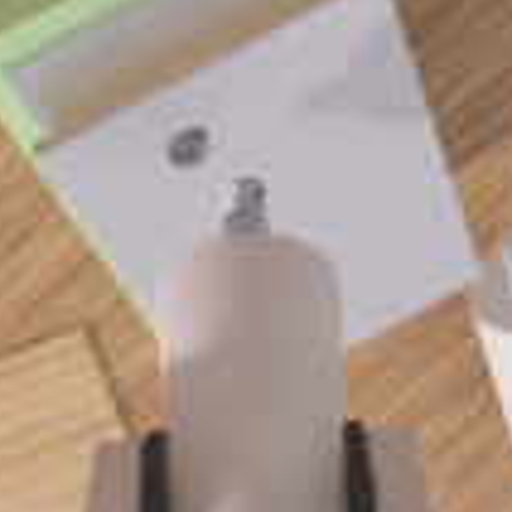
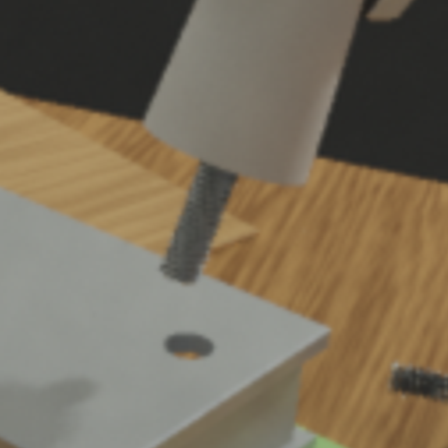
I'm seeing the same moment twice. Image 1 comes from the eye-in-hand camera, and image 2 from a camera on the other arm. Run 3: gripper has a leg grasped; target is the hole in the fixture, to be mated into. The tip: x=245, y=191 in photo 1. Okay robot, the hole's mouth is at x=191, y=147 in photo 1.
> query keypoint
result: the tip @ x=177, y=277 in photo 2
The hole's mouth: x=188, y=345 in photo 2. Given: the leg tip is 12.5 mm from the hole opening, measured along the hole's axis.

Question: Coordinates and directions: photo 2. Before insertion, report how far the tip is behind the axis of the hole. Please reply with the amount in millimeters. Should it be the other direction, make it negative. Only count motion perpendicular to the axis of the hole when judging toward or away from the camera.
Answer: -3.0
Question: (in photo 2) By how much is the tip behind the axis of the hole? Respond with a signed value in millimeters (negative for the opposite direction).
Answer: -3.0
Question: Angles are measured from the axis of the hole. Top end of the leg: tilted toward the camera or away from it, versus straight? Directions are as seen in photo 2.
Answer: Away
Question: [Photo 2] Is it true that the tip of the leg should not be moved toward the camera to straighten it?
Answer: Yes
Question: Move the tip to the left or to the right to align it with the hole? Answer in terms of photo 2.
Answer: Right
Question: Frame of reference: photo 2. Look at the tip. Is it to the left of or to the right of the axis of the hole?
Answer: Left
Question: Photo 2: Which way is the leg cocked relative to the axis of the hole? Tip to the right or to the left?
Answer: Left
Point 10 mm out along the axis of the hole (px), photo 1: x=213, y=192
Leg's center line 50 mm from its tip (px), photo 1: x=258, y=505
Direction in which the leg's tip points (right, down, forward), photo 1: [-0.04, -0.71, 0.70]
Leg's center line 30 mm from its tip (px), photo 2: x=252, y=78
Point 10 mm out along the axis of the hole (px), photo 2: x=194, y=284
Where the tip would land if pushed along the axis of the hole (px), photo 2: x=171, y=355
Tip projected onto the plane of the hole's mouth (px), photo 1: x=215, y=136
